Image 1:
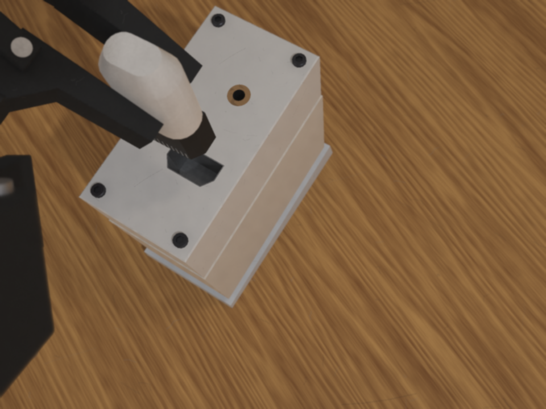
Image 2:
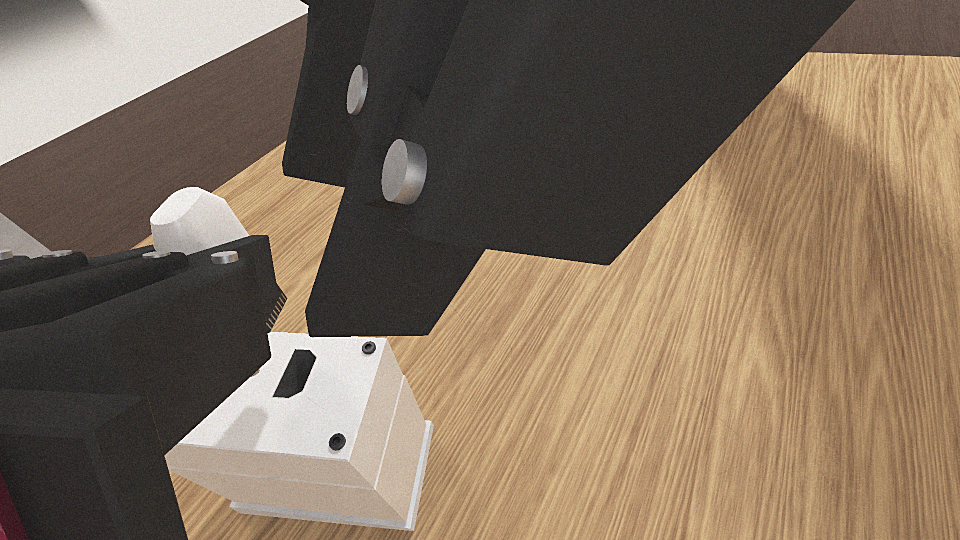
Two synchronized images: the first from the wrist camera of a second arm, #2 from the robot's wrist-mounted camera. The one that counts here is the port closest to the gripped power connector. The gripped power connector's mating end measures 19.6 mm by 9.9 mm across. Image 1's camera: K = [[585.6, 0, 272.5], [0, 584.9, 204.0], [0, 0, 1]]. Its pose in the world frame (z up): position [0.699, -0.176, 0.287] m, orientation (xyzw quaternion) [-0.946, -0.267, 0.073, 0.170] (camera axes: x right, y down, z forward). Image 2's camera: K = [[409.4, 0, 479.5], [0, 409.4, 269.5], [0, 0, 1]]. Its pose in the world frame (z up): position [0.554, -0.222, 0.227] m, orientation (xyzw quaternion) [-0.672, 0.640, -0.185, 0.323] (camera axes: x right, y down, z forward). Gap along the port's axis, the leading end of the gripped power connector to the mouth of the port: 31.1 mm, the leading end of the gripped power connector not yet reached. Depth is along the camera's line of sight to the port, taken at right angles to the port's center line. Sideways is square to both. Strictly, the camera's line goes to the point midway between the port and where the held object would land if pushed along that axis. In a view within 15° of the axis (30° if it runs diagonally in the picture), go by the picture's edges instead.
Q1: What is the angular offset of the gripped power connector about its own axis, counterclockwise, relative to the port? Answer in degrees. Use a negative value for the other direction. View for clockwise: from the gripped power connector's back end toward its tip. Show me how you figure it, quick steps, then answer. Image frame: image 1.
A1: Across its tip, its midline runs from (172, 150) to (189, 123)
Matched to the port, that would run from (171, 149) to (189, 124)
So it's rolled about 2° counterclockwise
Answer: +2
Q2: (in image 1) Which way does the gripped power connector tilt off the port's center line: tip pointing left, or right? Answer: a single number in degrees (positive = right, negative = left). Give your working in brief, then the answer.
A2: Tip at (180, 136)
30 mm back along its center line: (152, 89)
If it were straight, that would be at (152, 90)
The difference has a component of 0.4 px right
At about 3.82 px/mm, that's 0.4 / 3.82 = 0.1 mm
Its back end leans asin(0.1 / 30) = 0° that way
Answer: 0
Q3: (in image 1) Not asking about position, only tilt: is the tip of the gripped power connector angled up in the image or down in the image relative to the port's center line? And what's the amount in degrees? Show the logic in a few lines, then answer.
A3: Tip at (180, 136)
30 mm back along its center line: (152, 89)
If it were straight, that would be at (152, 90)
The difference has a component of 1.3 px up in the image
At about 3.53 px/mm, that's 1.3 / 3.53 = 0.4 mm
Its back end leans asin(0.4 / 30) = 1° that way, so its tip points down in the image
Answer: 1° down
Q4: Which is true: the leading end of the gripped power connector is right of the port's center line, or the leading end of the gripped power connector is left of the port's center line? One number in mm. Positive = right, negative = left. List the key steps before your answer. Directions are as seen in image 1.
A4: Tip at (180, 136), port at (191, 164)
Gap along the axis ≈ 31.1 mm
Pushed straight in, it lands at (202, 171)
Its miss has a component of 10.7 px right
Scale that way ≈ 2.76 px/mm
Offset = 10.7 / 2.76 = 3.9 mm
Answer: +3.9
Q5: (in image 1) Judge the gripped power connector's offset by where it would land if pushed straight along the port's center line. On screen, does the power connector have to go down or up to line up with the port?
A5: Up
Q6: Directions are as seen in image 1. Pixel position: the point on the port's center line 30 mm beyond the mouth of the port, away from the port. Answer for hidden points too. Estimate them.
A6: (169, 130)
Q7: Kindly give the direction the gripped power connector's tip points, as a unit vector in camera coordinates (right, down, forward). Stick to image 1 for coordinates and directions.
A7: [0.09, 0.30, 0.95]
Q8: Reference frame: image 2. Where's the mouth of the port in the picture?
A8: (297, 372)
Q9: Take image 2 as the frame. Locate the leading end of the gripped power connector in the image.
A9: (265, 314)
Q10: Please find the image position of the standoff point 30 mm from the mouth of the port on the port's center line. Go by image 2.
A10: (259, 328)
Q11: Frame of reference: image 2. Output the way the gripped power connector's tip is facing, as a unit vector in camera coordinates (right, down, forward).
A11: [0.09, 0.67, 0.74]
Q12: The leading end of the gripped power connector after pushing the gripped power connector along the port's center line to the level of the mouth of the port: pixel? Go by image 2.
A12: (302, 361)
